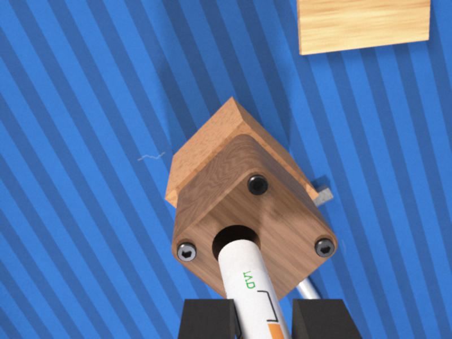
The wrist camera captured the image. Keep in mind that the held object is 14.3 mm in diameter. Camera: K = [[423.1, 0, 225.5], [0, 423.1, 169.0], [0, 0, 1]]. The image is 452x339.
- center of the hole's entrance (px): [236, 247]
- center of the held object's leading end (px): [239, 255]
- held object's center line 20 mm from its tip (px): [252, 300]
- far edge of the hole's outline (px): [240, 268]
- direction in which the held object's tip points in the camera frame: [-0.17, -0.49, 0.85]
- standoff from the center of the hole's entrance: 2 mm
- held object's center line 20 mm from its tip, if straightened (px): [245, 291]
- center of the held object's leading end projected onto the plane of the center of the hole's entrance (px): [238, 252]
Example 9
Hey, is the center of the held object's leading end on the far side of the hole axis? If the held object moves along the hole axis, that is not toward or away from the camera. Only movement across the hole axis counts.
yes
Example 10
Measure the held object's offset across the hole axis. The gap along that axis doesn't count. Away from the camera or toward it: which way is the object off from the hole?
away
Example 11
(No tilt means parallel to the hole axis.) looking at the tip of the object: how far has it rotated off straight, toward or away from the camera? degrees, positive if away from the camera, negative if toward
-12°
